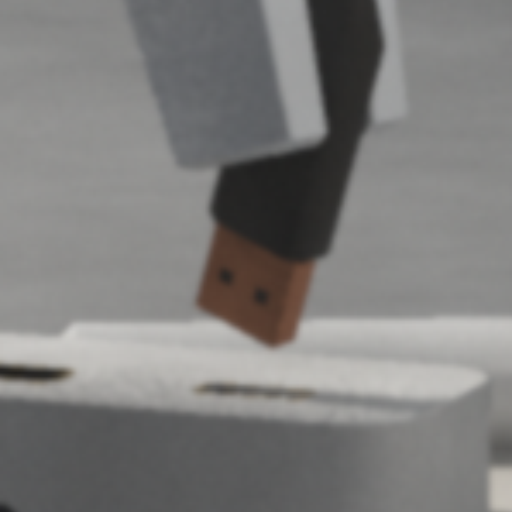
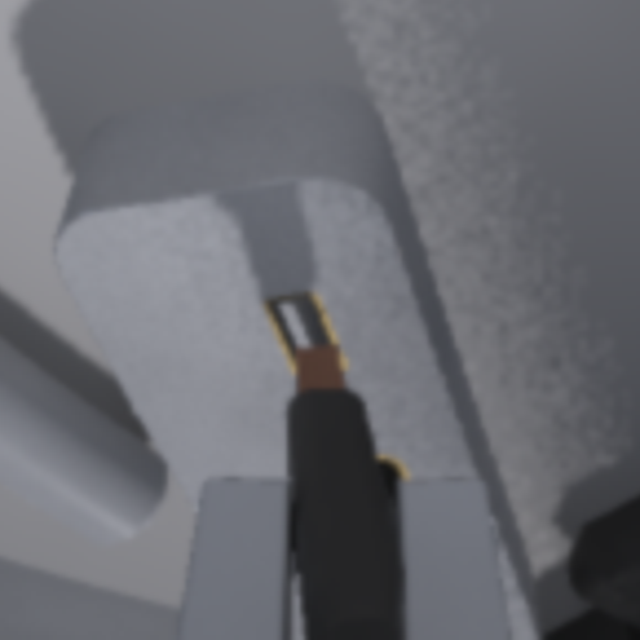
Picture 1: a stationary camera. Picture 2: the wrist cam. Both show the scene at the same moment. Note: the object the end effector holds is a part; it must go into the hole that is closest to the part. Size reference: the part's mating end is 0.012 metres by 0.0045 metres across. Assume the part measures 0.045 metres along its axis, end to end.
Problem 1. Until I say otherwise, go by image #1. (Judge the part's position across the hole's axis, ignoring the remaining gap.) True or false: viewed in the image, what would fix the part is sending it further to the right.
True
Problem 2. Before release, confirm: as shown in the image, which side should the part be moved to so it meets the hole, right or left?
Right
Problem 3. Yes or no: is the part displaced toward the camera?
Yes
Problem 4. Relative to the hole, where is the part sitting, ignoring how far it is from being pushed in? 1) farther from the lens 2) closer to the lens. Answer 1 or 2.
2
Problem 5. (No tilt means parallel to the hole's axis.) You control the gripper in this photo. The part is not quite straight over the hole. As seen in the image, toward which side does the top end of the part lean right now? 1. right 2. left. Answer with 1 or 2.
1
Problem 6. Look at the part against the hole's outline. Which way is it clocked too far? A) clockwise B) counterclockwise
A
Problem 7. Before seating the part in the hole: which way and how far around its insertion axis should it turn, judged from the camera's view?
counterclockwise 15°
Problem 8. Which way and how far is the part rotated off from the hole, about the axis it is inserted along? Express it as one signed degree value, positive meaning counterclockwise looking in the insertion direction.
-15°
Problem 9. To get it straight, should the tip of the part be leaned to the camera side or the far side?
Lean it 17° to the camera side.
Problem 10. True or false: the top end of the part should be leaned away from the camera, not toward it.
True
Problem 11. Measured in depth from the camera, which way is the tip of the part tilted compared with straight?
Away from the camera
